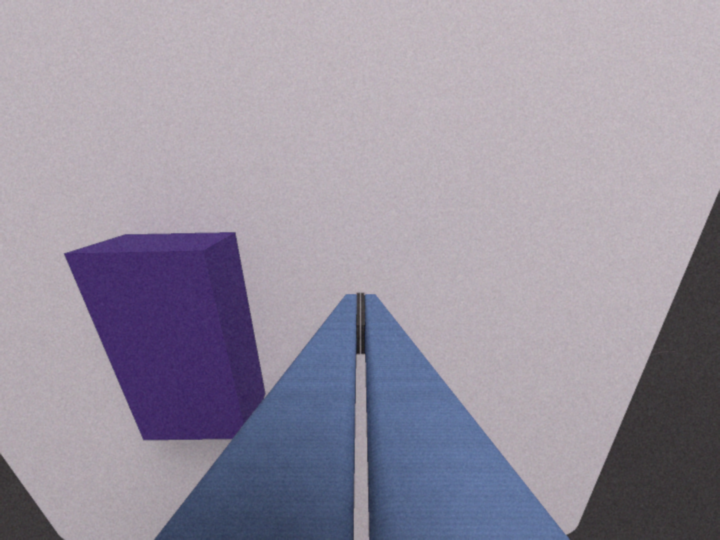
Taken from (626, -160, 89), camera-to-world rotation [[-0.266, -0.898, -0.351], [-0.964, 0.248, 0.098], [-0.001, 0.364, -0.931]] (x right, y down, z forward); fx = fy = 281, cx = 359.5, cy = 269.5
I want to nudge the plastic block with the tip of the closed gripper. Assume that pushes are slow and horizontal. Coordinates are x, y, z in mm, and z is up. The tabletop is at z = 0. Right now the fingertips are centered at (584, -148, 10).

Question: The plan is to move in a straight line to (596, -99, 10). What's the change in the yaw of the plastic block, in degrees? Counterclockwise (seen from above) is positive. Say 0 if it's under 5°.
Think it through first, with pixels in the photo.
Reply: The push goes from (360, 306) to (203, 310).
In the photo, it goes mostly left.
The center of mass is at (187, 339).
The push's line passes above the center of mass.
Pushing left, above the center of mass, turns it counterclockwise.
Answer: 14
